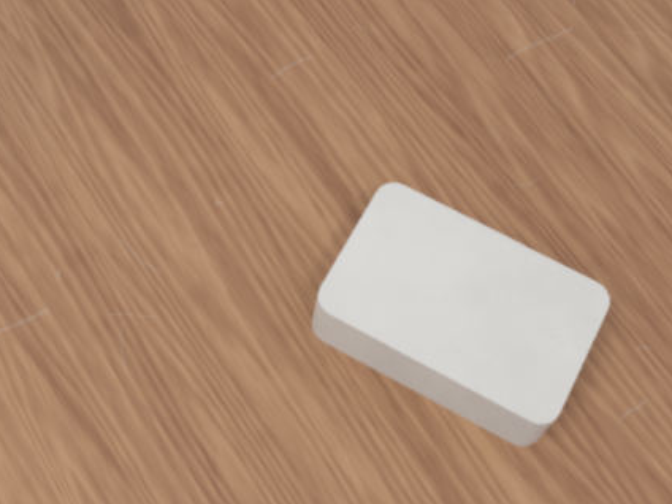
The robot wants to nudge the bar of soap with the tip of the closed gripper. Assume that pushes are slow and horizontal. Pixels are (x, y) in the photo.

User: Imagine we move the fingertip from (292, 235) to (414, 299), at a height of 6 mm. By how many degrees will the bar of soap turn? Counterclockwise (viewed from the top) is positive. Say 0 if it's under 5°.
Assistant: 0
